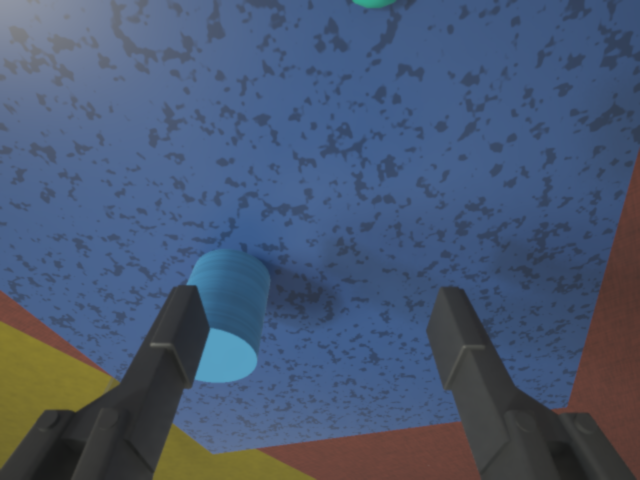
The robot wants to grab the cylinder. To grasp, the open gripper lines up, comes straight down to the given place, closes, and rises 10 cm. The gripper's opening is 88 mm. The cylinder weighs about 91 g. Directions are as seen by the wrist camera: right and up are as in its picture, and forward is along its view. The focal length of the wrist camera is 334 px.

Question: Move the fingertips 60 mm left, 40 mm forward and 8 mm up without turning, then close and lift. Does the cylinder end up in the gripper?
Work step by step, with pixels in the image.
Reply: Open fingertips: [112, 277] and [286, 278]
Their height above the table: 31 mm
Way in: clear.
The fingers overlap it by 26 mm from their tips.
They only catch its edge, so the first finger pushes it aside.
Answer: No.

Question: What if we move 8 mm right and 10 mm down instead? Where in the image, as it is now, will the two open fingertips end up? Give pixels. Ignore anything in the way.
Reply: [224, 332] and [452, 334]

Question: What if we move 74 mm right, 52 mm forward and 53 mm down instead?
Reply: [373, 385] and [534, 386]

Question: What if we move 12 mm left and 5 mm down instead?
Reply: [172, 320] and [400, 321]

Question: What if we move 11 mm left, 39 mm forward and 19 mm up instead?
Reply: [209, 254] and [383, 255]

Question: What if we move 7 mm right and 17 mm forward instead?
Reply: [232, 300] and [434, 301]

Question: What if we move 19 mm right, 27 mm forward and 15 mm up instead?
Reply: [264, 263] and [452, 265]
